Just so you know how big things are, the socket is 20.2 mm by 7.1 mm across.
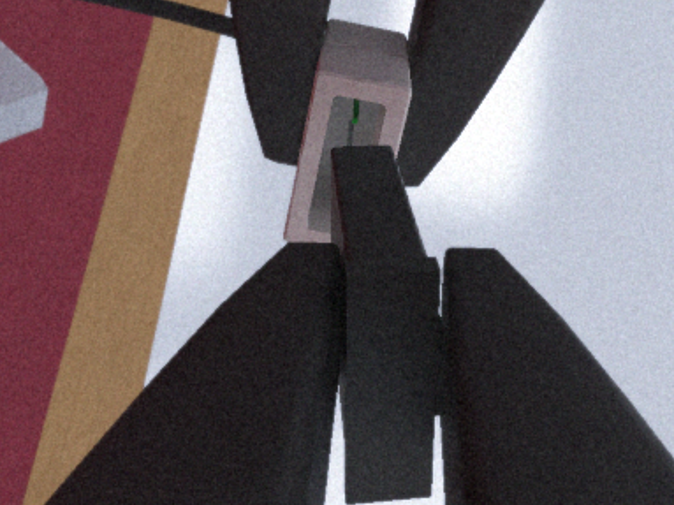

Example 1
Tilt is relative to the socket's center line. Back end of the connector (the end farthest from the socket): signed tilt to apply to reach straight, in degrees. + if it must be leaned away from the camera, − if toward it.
2°
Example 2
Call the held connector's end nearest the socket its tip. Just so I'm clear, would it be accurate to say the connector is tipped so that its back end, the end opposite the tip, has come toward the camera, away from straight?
Yes
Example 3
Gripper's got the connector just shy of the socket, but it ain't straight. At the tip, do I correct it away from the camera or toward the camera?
Toward
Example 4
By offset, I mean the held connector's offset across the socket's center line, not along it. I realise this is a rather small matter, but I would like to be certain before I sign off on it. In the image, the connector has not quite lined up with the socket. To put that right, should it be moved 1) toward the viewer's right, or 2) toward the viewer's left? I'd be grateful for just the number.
2
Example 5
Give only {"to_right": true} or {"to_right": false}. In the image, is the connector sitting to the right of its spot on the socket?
{"to_right": true}
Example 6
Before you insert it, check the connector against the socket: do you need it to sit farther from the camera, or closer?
Farther
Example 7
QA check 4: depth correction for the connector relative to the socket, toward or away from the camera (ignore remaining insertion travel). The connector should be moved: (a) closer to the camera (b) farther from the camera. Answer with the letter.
b
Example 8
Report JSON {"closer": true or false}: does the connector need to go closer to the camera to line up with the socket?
{"closer": false}
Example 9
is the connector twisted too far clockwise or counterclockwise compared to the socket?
counterclockwise
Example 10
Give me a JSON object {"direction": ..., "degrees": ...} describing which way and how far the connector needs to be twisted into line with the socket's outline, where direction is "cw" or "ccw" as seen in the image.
{"direction": "cw", "degrees": 11}
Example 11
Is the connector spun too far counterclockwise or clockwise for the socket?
Counterclockwise
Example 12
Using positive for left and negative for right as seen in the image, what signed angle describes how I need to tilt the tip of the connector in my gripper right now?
-7°
